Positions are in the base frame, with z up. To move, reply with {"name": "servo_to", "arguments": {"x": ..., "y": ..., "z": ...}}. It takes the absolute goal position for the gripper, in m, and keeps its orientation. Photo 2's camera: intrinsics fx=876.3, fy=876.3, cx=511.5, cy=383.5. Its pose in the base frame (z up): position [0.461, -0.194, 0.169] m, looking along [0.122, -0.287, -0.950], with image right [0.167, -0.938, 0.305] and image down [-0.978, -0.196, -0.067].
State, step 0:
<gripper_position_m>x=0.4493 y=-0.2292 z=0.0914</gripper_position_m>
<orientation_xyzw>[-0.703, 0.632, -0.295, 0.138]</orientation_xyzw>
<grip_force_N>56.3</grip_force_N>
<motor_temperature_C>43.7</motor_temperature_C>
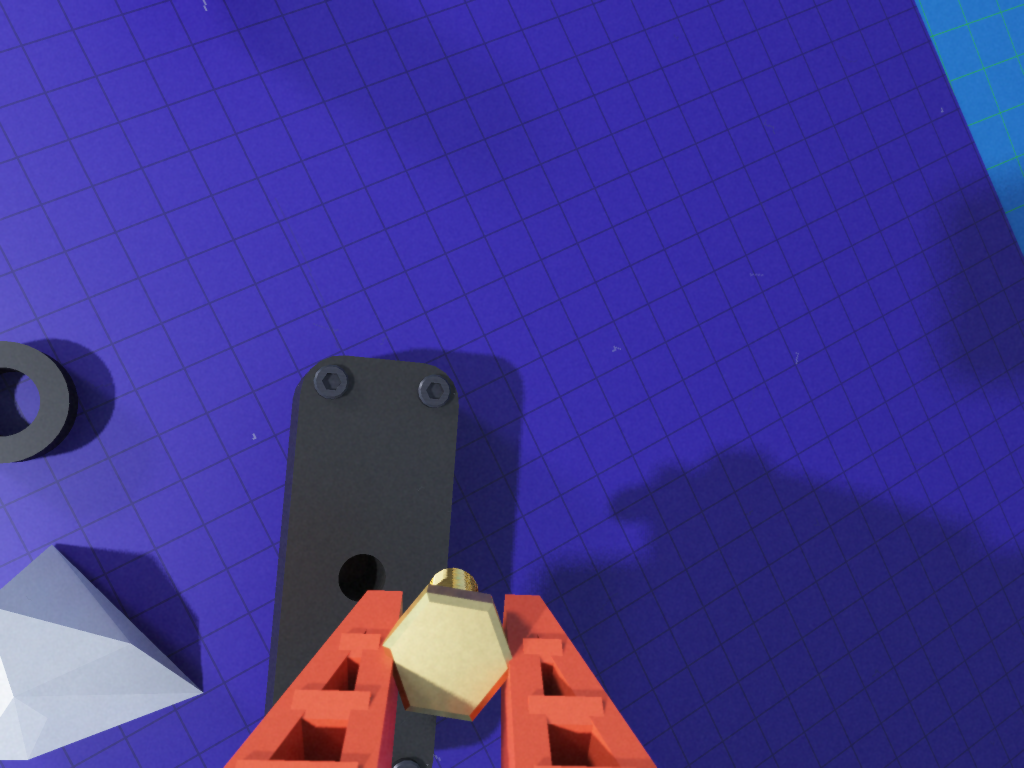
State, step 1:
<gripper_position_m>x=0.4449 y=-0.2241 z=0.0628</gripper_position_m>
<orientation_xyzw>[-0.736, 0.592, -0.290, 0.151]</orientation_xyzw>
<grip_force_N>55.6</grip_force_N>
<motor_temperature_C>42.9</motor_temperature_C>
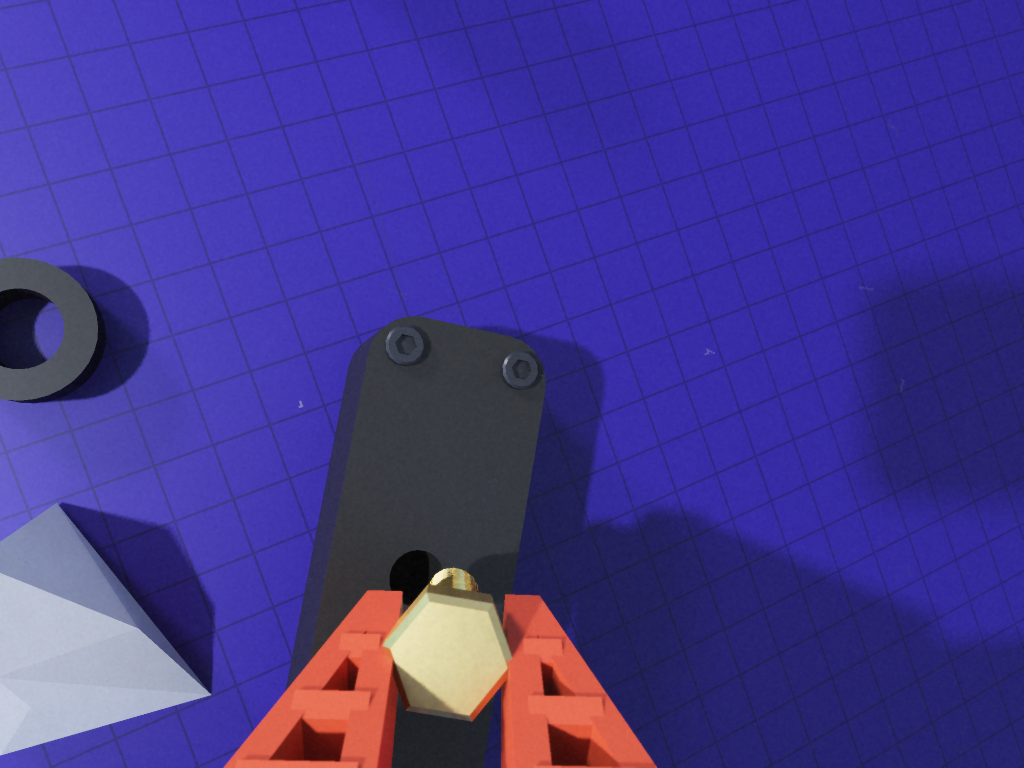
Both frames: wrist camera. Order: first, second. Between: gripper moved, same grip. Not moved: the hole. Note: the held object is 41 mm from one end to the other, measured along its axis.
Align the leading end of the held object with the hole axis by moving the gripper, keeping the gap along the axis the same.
{"name": "servo_to", "arguments": {"x": 0.4451, "y": -0.2207, "z": 0.0628}}
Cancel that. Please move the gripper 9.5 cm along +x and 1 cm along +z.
{"name": "servo_to", "arguments": {"x": 0.5399, "y": -0.2241, "z": 0.0728}}
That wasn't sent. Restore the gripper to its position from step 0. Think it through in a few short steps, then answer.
Now at x=0.4449 y=-0.2241 z=0.0628
Move by x=0.0044 y=-0.0051 z=0.0286
x: 0.4449 + 0.0044 = 0.4493
y: -0.2241 - 0.0051 = -0.2292
z: 0.0628 + 0.0286 = 0.0914
Answer: {"name": "servo_to", "arguments": {"x": 0.4493, "y": -0.2292, "z": 0.0914}}
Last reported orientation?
[-0.736, 0.592, -0.290, 0.151]
